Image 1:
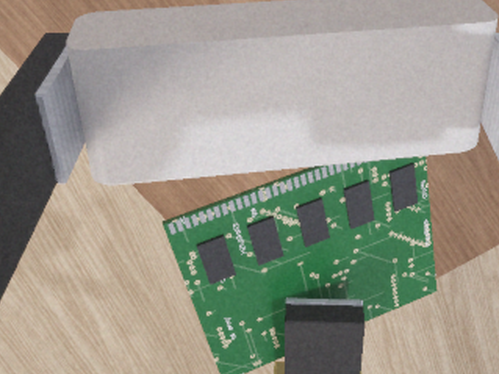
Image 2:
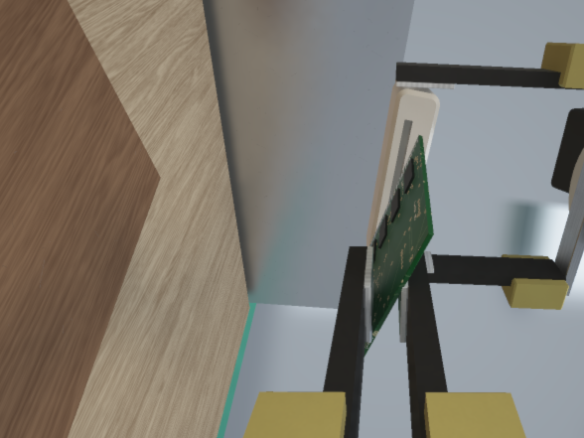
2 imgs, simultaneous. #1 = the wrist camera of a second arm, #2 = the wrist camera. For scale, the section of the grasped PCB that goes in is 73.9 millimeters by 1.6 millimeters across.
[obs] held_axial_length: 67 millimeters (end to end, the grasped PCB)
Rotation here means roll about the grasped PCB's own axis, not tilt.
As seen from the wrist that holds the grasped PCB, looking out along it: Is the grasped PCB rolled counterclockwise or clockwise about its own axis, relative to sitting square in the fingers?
Clockwise

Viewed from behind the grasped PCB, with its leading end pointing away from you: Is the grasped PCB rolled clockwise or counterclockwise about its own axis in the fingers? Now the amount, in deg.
Clockwise, 20 degrees

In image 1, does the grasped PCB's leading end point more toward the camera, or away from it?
Toward

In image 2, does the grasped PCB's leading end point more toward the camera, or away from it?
Away

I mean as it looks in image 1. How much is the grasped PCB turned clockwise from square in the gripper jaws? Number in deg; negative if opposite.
-20

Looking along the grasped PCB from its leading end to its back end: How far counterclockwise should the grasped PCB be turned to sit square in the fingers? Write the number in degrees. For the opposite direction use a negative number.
-20
